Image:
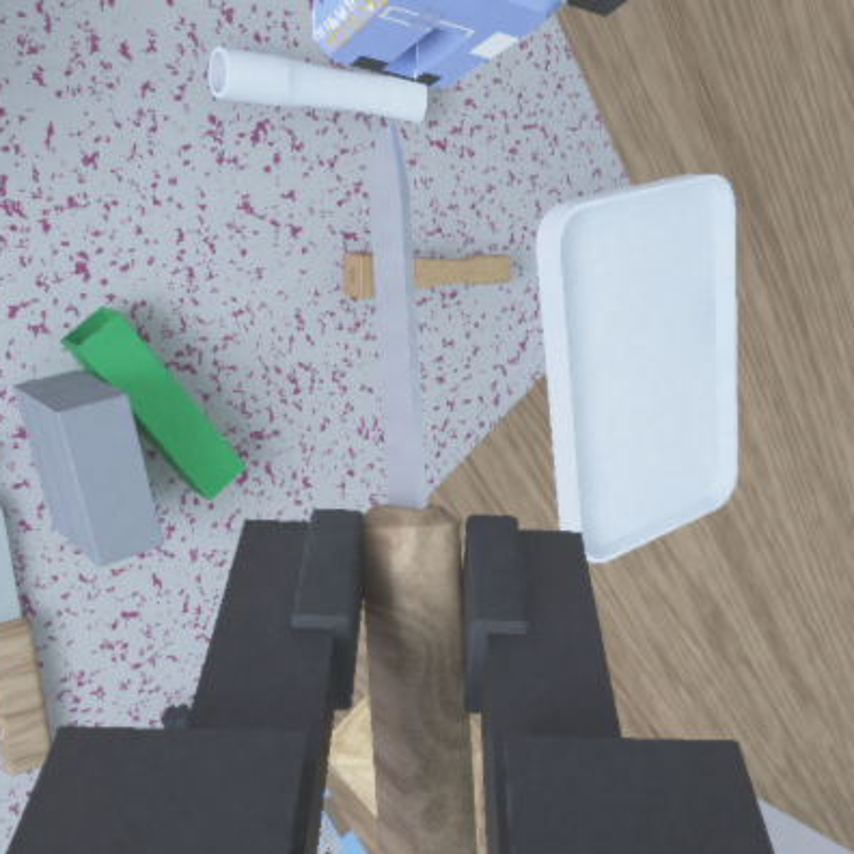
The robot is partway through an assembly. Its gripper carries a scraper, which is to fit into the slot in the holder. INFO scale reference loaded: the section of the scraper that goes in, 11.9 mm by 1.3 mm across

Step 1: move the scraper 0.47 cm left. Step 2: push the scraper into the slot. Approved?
Not yet. That move goes the wrong way. Swing the scraper's tail end 5° left and 4° towards the camera, pivoting on its tip. Roll it 5° clockwise, as seen from its tail end. Move the scraper 0.47 cm right. Then slide it straight in.
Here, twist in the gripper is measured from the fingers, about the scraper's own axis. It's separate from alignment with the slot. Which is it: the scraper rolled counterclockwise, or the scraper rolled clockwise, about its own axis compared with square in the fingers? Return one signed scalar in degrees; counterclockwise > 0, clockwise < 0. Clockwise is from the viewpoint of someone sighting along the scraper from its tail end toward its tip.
-21
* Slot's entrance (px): (424, 54)
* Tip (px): (385, 130)
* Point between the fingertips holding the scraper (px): (414, 555)
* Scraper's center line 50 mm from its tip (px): (407, 513)
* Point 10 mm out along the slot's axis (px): (421, 132)
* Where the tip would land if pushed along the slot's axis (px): (387, 53)
